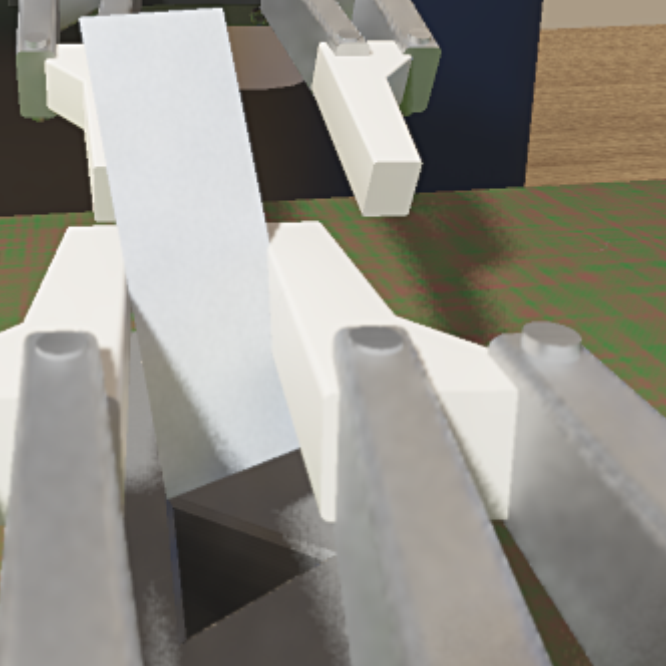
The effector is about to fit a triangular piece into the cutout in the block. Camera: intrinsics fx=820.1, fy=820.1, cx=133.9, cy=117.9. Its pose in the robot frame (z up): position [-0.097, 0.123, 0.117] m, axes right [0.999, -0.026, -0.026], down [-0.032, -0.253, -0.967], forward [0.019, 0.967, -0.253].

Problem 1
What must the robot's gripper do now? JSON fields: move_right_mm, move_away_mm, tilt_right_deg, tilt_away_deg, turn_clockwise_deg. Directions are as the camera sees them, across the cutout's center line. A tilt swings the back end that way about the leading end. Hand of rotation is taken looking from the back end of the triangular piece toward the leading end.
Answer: {"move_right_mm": 1.5, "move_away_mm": -2.6, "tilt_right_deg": 11, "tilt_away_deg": -19, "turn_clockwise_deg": -2}

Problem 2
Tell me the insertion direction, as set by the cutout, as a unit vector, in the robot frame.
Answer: [0.00, 0.00, -1.00]

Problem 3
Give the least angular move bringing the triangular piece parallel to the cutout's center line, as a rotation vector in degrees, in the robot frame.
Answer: [20, 9, 0]

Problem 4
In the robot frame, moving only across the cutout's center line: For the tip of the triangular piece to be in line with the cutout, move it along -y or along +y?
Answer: -y

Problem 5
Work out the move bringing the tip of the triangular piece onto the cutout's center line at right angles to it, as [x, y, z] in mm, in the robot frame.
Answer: [1.1, -2.7, 0.0]
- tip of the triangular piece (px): (214, 460)
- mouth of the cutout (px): (227, 558)
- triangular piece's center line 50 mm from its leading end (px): (139, 58)
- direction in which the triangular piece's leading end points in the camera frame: [0.18, 0.98, -0.09]
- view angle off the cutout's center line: 47.2 degrees
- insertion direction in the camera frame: [0.03, 0.97, 0.25]
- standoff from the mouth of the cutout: 11.8 mm
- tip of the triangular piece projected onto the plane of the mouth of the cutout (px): (215, 541)
